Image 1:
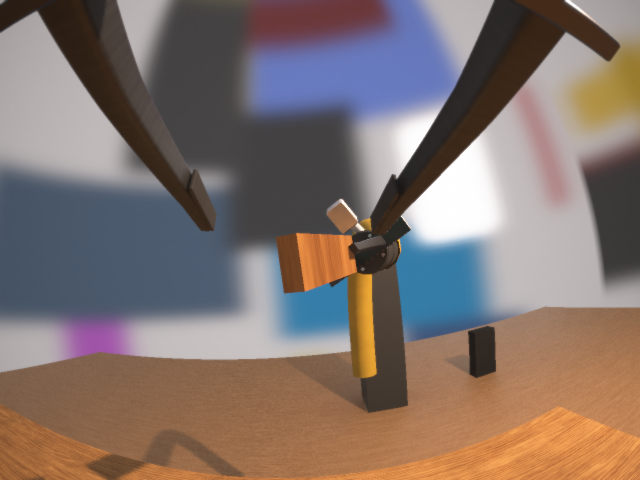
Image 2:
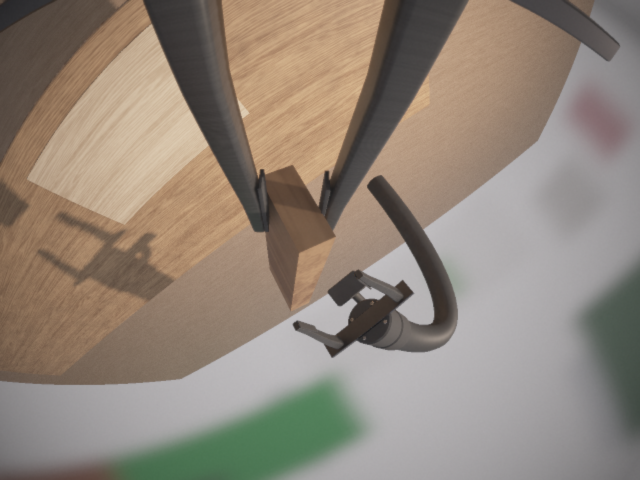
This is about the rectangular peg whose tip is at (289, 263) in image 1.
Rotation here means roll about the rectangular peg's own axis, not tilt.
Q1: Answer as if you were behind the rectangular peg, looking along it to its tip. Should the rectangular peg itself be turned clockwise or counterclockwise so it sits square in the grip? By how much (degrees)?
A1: 27.0 deg clockwise
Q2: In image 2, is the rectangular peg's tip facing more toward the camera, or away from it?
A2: away
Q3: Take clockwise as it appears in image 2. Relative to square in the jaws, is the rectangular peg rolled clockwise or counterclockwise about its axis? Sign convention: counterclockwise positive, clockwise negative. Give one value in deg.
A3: 27.0
